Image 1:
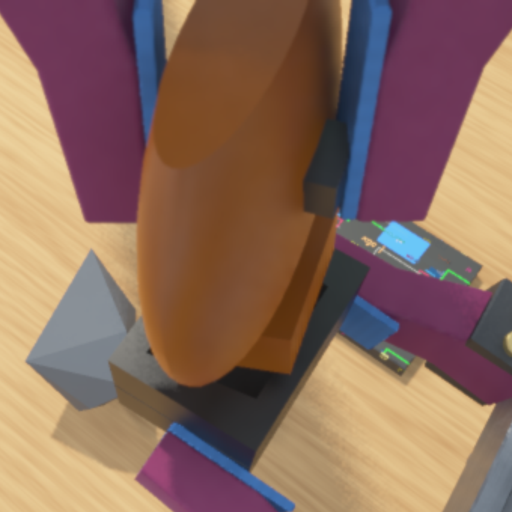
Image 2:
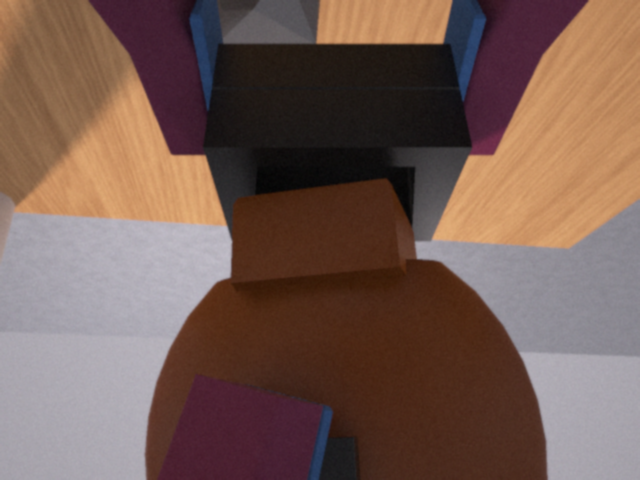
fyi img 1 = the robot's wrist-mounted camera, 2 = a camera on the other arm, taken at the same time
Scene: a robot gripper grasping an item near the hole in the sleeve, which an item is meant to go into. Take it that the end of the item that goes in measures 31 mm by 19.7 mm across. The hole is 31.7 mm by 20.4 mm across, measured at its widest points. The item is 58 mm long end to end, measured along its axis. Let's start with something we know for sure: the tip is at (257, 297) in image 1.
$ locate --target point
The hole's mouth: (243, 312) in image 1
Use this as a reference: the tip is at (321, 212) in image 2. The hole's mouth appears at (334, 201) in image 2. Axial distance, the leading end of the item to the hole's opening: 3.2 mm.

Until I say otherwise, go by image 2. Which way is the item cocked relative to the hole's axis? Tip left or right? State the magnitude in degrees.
2° left
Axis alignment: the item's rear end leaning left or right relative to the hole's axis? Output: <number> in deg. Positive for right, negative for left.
2
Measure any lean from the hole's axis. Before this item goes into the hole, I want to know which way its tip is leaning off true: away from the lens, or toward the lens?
Toward the lens
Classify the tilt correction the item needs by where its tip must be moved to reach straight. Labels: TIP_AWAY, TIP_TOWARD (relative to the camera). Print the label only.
TIP_AWAY
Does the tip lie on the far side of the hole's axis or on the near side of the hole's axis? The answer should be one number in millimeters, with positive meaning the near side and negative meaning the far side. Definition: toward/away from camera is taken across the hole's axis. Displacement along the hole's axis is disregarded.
1.3
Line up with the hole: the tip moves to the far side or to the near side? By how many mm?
1.3 mm to the far side
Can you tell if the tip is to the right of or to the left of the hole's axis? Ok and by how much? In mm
2.3 mm left
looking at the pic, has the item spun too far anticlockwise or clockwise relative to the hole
anticlockwise
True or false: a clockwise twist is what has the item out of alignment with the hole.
False
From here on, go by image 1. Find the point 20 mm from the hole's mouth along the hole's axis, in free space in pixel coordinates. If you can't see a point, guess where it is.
(253, 255)
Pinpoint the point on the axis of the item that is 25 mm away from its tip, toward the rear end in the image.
(252, 214)
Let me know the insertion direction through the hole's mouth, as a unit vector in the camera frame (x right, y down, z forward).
[-0.04, 0.38, 0.92]
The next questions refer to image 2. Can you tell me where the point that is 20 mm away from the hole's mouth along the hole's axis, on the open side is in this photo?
(336, 307)
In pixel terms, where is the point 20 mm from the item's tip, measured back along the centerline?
(326, 328)
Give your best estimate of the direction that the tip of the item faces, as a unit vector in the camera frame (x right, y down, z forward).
[-0.03, -0.92, 0.39]
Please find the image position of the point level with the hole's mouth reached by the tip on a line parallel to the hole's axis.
(321, 197)
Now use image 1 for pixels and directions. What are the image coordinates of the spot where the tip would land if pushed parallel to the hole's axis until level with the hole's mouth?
(256, 305)
